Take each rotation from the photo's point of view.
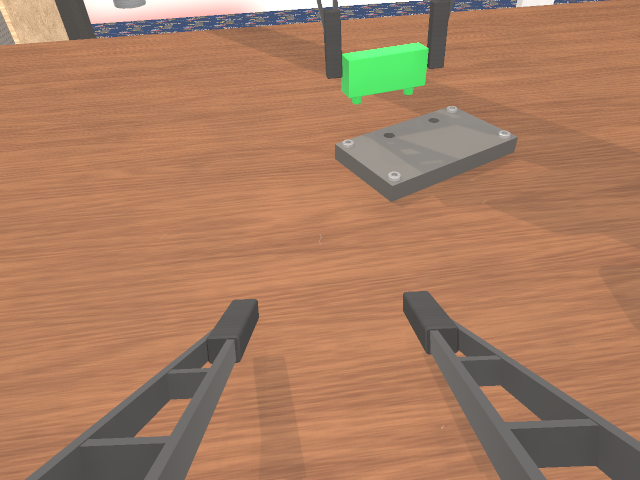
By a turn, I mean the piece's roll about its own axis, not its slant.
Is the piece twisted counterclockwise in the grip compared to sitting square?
Yes
